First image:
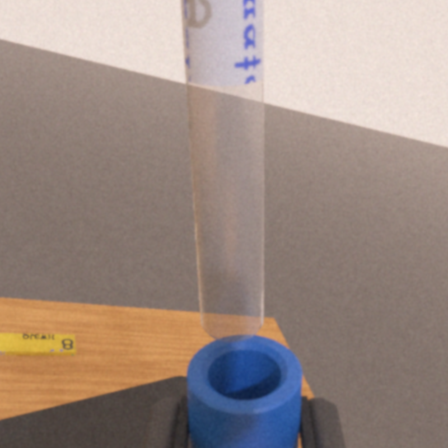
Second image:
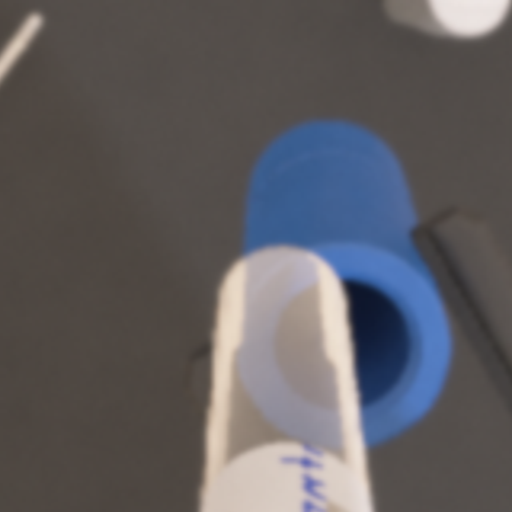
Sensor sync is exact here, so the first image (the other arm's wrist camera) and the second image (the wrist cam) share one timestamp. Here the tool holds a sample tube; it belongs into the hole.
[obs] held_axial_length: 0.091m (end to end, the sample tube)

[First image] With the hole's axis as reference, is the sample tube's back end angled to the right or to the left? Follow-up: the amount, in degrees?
Left, 1 degree
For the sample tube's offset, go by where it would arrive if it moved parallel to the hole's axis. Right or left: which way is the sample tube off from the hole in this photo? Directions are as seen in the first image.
It's off to the left.
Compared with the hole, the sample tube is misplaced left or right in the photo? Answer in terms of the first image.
Left
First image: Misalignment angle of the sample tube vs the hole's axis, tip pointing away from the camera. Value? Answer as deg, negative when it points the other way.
3
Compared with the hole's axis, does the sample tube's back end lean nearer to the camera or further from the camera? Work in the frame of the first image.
Nearer
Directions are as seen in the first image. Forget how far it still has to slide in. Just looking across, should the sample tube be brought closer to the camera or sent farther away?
closer
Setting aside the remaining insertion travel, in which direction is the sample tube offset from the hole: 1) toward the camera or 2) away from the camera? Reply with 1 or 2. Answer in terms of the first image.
2
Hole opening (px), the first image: (244, 368)
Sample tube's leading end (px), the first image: (232, 323)
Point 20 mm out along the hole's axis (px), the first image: (244, 268)
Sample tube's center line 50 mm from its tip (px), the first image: (223, 42)
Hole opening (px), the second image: (342, 348)
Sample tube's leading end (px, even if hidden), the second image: (281, 304)
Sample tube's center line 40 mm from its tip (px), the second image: (285, 491)
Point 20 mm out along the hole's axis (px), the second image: (349, 421)
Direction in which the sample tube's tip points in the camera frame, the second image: [0.00, -0.16, 0.99]
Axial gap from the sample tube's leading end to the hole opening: 4.0 mm
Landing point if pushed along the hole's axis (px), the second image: (281, 292)
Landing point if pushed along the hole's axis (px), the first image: (232, 341)
